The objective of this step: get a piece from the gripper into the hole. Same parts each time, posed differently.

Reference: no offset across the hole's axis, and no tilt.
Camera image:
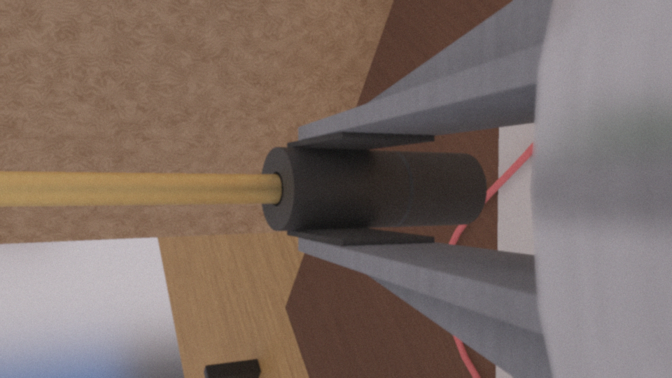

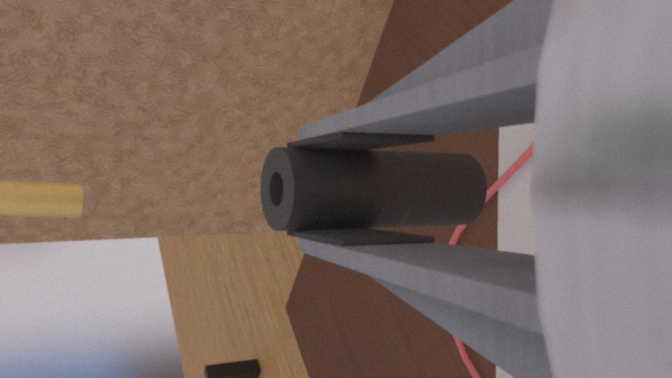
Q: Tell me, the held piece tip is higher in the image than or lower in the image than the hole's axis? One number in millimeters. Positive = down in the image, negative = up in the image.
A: +2.4
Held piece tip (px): (80, 200)
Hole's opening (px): (276, 189)
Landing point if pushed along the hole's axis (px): (272, 199)
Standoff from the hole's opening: 42.6 mm

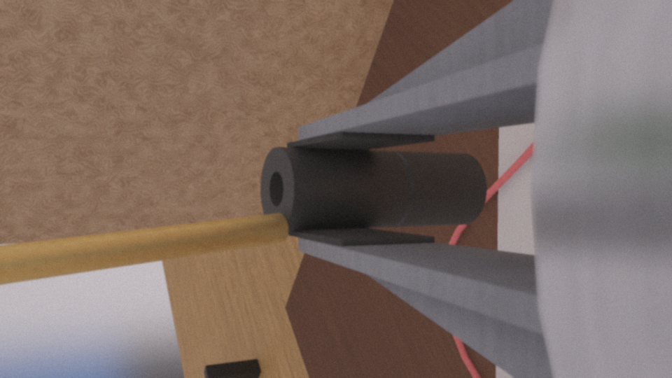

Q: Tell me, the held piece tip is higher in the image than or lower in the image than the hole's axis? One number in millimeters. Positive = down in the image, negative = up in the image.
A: +9.0
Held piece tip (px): (279, 228)
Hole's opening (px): (276, 189)
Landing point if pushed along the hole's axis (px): (283, 227)
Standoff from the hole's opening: 0.8 mm

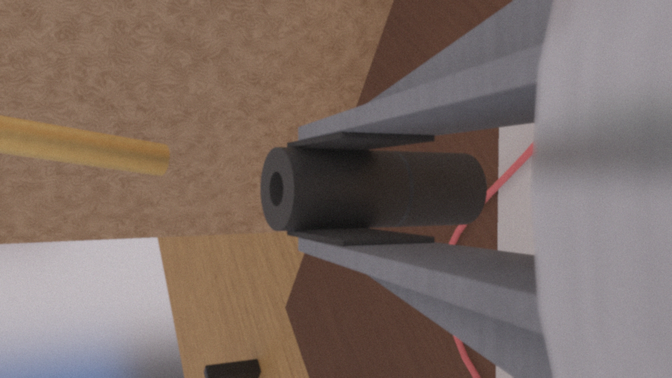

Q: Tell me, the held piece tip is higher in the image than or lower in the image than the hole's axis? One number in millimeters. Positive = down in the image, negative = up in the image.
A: -6.1
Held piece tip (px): (162, 160)
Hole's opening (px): (276, 189)
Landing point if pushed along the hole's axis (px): (279, 162)
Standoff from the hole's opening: 26.8 mm

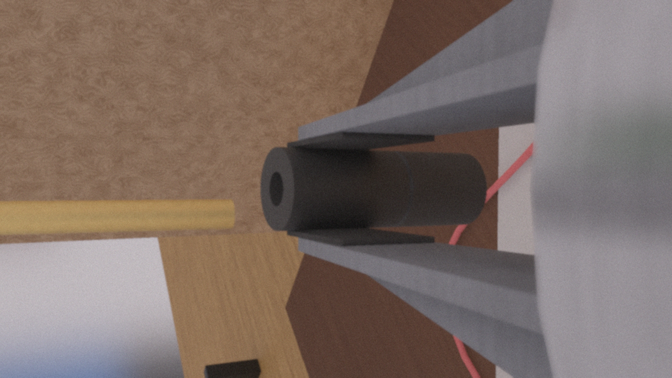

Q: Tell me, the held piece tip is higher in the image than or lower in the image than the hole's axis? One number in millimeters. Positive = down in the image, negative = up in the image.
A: +5.7
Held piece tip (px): (231, 214)
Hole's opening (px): (276, 189)
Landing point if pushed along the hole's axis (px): (271, 213)
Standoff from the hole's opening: 10.1 mm

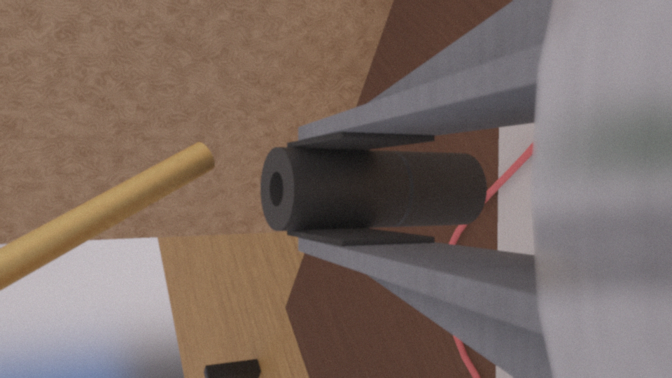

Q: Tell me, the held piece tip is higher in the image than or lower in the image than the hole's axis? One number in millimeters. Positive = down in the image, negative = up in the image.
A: -7.3
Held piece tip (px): (205, 155)
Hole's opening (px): (276, 189)
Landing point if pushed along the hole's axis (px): (276, 157)
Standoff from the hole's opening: 17.1 mm

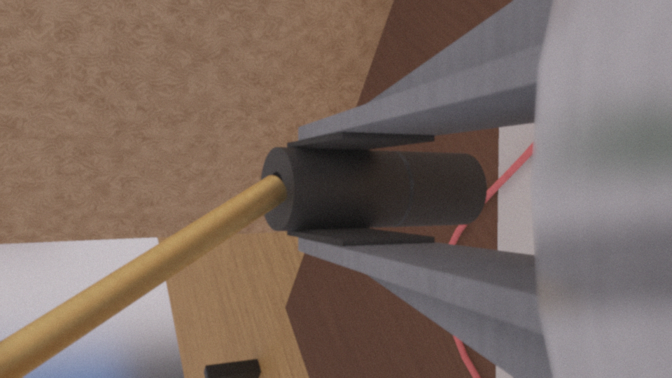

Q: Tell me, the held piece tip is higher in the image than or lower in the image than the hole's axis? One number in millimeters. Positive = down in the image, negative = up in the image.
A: 0.0
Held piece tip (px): (275, 188)
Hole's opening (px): (276, 189)
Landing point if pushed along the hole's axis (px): (283, 188)
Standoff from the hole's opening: 1.9 mm

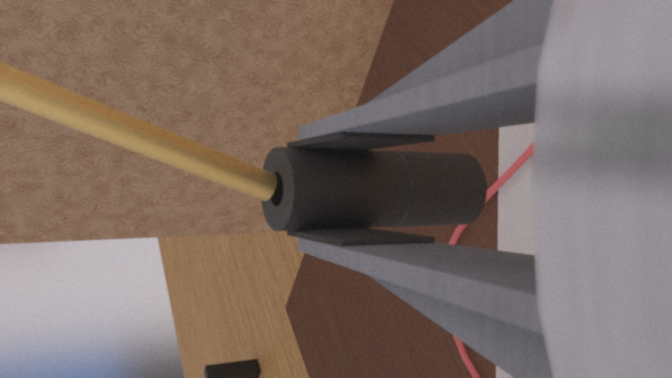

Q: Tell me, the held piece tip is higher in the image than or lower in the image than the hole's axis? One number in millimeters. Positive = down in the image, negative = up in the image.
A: -0.4
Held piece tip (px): (268, 187)
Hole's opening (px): (276, 189)
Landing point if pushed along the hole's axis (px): (273, 187)
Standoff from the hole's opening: 1.3 mm
